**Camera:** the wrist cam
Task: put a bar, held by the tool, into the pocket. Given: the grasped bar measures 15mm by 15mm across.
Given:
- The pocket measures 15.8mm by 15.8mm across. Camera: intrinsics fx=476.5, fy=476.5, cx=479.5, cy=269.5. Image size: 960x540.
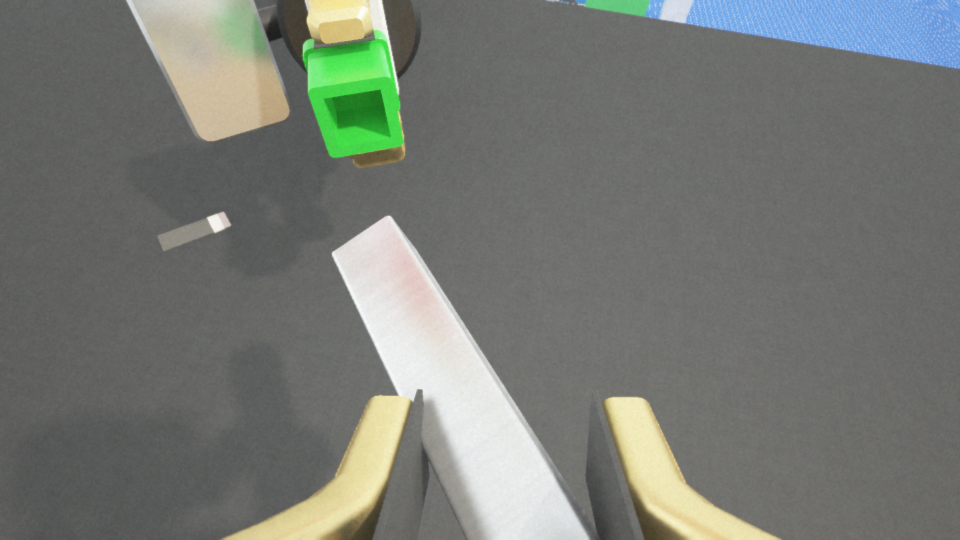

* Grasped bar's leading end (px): (376, 253)
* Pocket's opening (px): (359, 119)
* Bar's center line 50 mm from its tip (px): (485, 447)
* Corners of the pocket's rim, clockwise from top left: (323, 98), (380, 89), (391, 138), (338, 147)
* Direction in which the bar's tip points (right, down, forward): [-0.48, -0.65, 0.59]
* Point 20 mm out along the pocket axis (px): (364, 160)
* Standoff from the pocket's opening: 52 mm
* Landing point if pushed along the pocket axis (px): (360, 126)
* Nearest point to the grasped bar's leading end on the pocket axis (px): (375, 245)
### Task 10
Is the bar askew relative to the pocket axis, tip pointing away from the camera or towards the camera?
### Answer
Away
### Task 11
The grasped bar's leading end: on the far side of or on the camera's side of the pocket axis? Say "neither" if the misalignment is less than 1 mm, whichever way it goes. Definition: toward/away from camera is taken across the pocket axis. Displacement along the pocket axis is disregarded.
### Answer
Far side
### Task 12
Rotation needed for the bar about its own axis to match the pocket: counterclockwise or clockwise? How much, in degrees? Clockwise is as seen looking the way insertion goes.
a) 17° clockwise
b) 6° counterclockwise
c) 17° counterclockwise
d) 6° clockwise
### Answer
a
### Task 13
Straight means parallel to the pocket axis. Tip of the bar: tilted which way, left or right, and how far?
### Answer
15° to the left
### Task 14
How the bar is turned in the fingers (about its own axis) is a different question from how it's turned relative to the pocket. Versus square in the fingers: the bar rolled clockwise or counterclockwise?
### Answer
Counterclockwise
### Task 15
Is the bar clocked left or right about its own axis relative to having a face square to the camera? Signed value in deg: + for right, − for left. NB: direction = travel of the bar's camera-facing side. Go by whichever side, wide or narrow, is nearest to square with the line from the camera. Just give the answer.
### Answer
-9
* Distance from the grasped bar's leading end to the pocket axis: 2 mm
